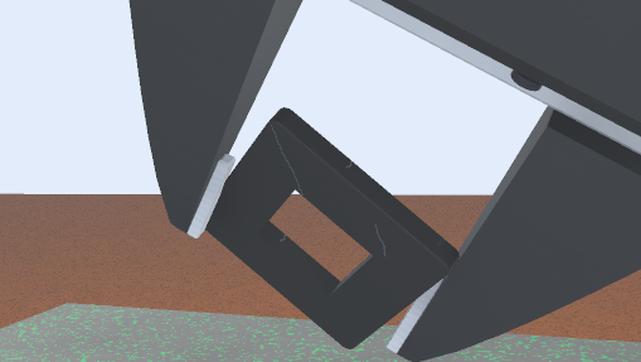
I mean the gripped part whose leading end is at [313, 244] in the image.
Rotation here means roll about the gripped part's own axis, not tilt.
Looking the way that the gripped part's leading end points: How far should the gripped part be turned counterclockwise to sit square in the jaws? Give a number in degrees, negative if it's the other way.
-11
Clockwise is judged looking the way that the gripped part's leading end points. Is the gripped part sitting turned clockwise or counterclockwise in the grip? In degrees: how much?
11° counterclockwise
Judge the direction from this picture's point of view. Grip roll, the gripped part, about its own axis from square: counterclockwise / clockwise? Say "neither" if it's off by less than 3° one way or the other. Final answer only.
Clockwise
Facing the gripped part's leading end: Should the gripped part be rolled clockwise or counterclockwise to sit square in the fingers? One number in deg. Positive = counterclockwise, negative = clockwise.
+11
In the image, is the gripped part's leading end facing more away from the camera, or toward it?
Toward
